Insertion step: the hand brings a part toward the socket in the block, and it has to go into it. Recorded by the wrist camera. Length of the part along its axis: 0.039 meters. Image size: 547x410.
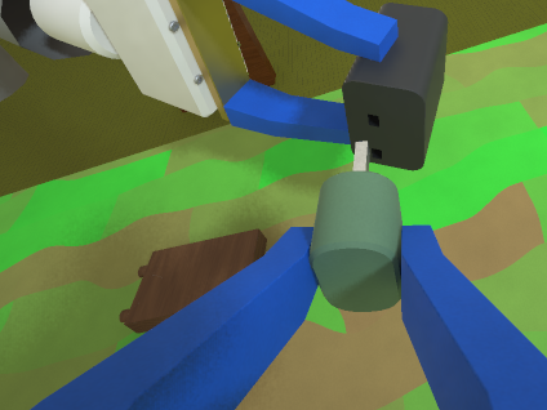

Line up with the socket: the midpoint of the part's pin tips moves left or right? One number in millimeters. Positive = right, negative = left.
-0.7
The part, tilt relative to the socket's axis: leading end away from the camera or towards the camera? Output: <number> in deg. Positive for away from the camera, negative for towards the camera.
6
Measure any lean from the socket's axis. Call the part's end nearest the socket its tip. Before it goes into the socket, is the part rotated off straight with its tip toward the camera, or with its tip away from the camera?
It's rotated with its tip away from the camera.
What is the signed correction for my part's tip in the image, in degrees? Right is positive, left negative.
13°
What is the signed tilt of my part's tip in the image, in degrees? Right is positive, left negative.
-13°
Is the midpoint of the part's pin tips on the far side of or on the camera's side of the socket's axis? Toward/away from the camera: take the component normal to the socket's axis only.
Camera's side
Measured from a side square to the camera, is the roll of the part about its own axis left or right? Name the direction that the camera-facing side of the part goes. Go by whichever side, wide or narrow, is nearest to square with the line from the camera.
Left
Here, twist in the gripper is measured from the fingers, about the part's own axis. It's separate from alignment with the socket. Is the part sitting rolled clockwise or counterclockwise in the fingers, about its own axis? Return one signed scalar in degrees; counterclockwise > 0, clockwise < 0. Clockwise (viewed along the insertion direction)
4
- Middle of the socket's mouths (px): (375, 137)
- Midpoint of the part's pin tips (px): (367, 166)
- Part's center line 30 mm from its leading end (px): (360, 250)
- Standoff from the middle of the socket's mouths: 20.8 mm
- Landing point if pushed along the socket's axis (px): (383, 121)
